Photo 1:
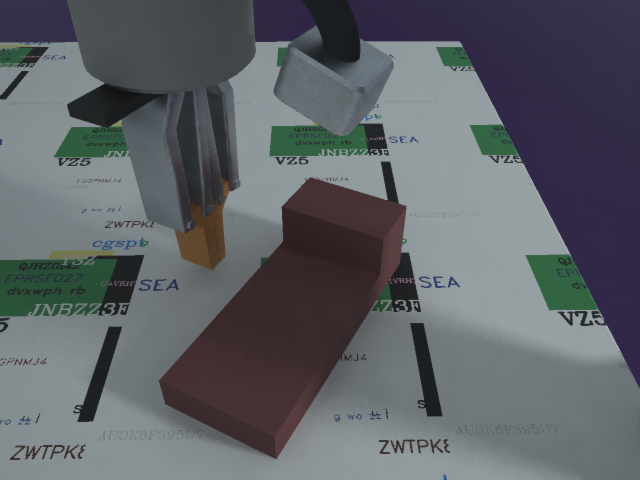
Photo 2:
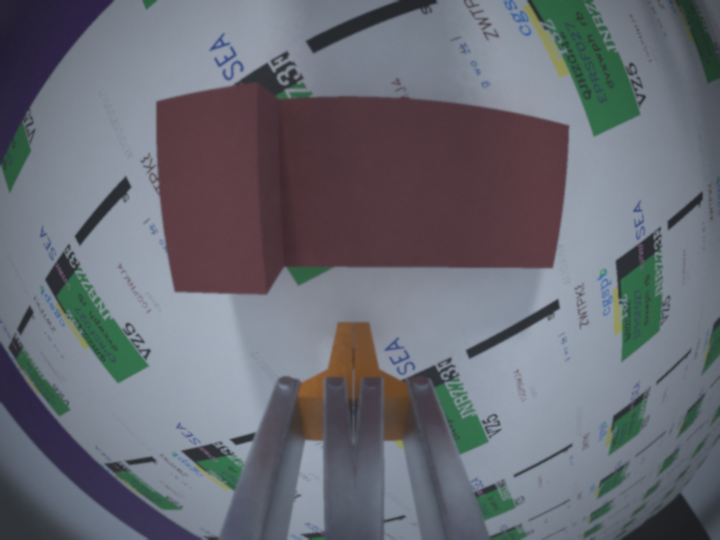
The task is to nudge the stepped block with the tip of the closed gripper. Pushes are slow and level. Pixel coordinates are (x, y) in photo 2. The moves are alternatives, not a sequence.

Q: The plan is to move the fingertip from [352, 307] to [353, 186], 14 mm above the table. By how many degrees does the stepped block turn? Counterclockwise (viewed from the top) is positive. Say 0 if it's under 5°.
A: 0

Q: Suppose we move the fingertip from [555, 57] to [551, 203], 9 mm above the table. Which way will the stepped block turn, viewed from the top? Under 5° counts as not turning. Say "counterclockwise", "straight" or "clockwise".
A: clockwise

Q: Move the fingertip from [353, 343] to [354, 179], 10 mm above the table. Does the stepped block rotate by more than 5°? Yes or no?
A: No
